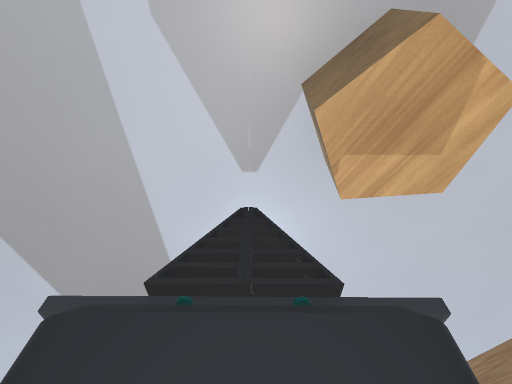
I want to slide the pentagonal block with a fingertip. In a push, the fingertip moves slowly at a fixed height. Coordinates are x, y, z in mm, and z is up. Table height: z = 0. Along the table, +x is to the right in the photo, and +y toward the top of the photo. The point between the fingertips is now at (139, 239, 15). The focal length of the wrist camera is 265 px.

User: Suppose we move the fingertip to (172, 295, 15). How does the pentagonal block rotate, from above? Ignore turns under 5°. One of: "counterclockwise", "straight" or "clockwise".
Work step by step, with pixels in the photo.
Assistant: The push goes from (248, 216) to (337, 101).
In the photo, it goes mostly up.
The center of mass is at (389, 115).
The push's line passes left of the center of mass.
Pushing up, left of the center of mass, turns it clockwise.
Answer: clockwise

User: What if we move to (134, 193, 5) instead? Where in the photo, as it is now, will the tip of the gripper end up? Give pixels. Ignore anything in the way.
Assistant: (243, 261)
